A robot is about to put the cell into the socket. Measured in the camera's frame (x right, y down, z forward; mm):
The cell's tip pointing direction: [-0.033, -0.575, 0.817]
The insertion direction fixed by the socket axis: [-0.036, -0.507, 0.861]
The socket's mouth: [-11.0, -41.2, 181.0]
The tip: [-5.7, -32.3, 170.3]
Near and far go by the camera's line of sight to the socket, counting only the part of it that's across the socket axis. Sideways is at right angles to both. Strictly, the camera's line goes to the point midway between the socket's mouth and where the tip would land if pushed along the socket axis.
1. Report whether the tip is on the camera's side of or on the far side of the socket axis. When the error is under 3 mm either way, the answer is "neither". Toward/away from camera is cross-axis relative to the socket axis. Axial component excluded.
neither

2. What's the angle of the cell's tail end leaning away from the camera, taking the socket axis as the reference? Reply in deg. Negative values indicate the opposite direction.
5

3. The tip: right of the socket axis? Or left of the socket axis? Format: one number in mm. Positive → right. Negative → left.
5

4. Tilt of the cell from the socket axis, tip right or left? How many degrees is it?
0°
